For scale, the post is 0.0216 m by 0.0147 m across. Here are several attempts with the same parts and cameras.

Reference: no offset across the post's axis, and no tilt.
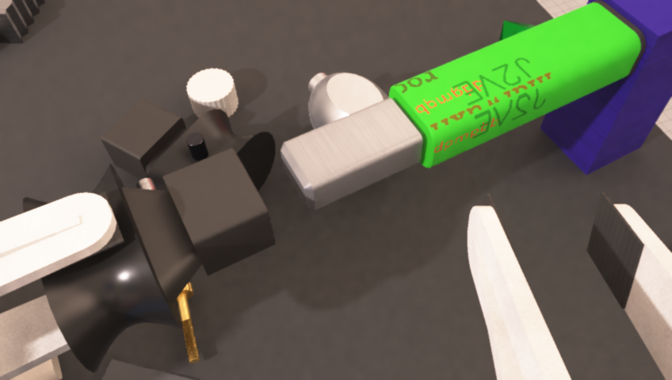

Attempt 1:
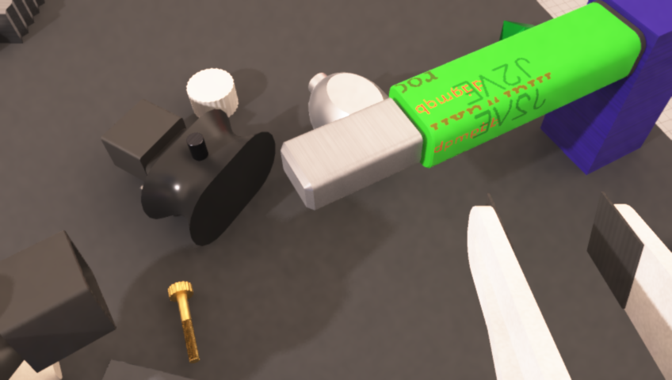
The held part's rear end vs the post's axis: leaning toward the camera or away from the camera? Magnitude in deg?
Toward, 4 deg
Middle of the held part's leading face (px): [90, 278]
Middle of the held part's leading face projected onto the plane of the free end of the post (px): [297, 186]

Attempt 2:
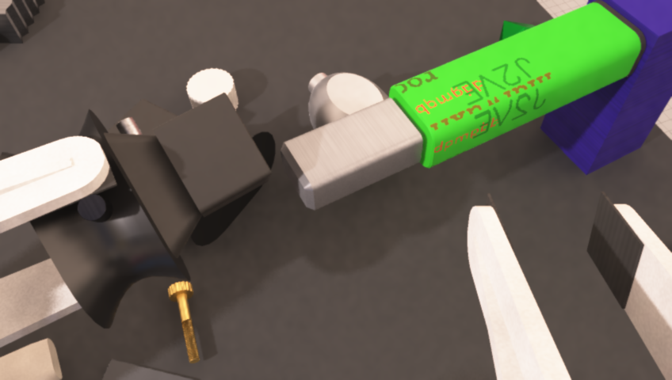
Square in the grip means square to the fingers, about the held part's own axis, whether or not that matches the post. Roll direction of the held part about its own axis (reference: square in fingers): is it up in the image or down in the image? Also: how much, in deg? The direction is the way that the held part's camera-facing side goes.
Down, 31 deg
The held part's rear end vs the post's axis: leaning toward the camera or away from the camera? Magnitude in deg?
Away, 2 deg
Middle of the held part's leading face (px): [247, 138]
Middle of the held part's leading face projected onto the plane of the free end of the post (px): [274, 127]

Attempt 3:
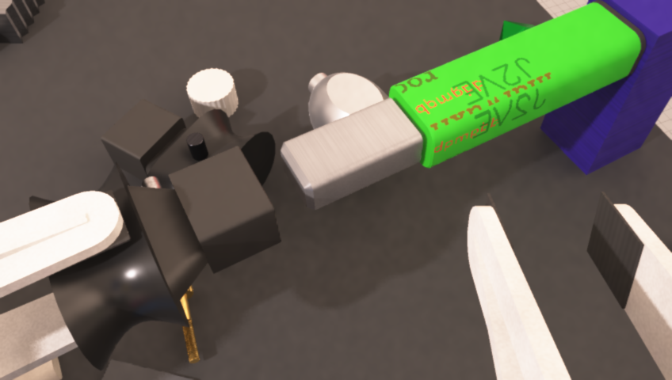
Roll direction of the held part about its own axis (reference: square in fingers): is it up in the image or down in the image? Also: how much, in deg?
0 deg
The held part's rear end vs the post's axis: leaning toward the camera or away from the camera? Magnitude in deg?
0 deg
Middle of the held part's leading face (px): [260, 194]
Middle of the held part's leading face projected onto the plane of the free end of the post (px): [293, 179]

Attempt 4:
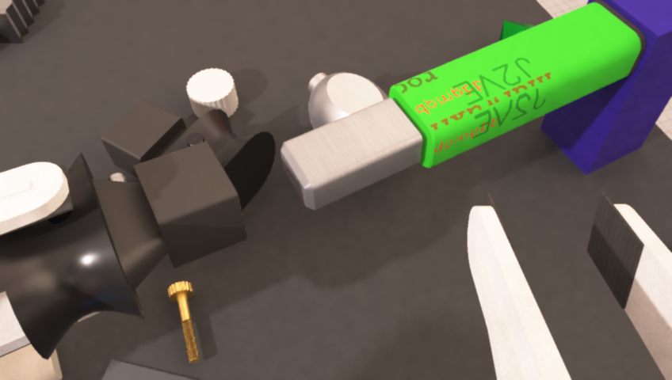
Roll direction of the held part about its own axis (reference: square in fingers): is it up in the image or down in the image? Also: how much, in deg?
0 deg
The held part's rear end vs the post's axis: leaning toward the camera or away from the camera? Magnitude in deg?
Toward, 4 deg
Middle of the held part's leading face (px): [227, 189]
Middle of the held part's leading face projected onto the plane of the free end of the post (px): [287, 163]

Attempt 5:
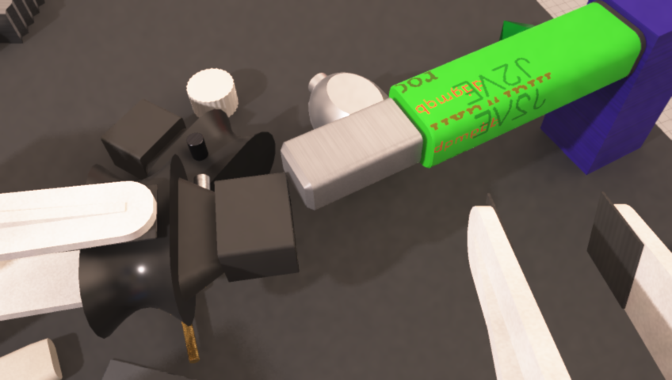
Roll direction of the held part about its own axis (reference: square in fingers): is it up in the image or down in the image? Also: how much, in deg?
0 deg
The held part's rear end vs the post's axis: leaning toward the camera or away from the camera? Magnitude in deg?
Away, 11 deg
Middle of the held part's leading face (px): [292, 222]
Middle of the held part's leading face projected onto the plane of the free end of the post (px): [307, 215]

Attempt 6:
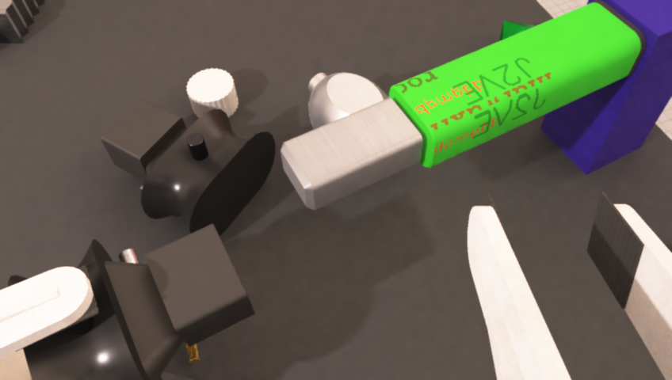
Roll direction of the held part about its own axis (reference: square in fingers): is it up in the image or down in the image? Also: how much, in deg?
Down, 15 deg
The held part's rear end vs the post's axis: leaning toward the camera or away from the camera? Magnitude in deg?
Away, 1 deg
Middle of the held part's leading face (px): [234, 269]
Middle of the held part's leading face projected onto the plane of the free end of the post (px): [311, 232]

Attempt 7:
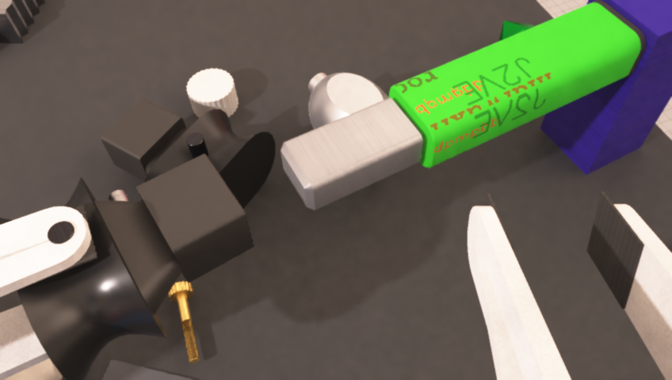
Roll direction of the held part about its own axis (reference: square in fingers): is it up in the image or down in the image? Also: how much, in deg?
0 deg
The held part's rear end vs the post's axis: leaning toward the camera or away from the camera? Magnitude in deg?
Toward, 4 deg
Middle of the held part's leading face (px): [229, 200]
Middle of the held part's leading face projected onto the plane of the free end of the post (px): [289, 174]
